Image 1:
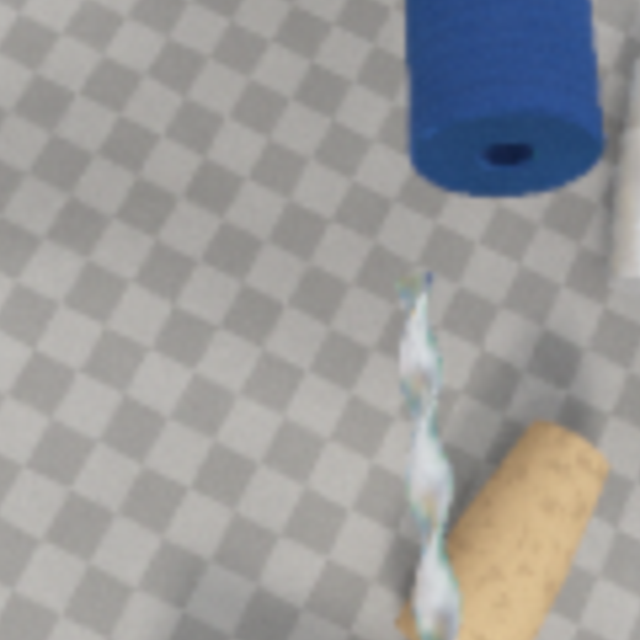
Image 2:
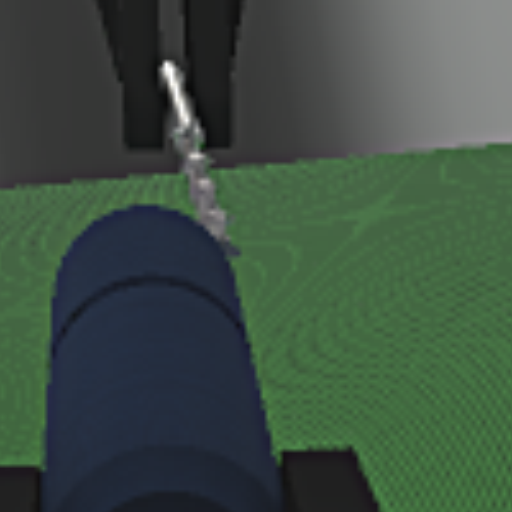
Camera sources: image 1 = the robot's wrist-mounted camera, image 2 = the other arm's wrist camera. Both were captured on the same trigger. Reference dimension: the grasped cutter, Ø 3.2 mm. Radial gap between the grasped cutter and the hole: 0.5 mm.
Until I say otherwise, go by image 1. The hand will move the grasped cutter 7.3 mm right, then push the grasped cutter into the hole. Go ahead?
No. Swing the grasped cutter's tail end 2° left, pivoting on its leading end. Then make that move, and push it straight in.
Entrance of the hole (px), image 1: [507, 157]
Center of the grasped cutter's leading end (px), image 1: [415, 278]
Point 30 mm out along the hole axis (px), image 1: [532, 561]
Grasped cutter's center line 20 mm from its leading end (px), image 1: [434, 559]
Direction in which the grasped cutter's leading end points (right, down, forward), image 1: [-0.10, -0.83, 0.55]
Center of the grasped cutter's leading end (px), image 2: [224, 248]
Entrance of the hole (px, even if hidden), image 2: [144, 297]
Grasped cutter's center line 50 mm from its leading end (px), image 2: [172, 87]
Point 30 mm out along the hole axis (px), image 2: [134, 173]
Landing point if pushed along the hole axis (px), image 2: [234, 293]
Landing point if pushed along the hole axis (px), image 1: [411, 160]
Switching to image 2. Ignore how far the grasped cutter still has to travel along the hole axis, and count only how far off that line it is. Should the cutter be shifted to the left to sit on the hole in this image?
Yes
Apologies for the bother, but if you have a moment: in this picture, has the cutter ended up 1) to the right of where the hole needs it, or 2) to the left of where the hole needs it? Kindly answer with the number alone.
1
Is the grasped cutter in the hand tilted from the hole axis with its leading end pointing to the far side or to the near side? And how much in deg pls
0°
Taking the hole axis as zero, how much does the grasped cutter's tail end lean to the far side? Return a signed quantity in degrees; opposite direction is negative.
0
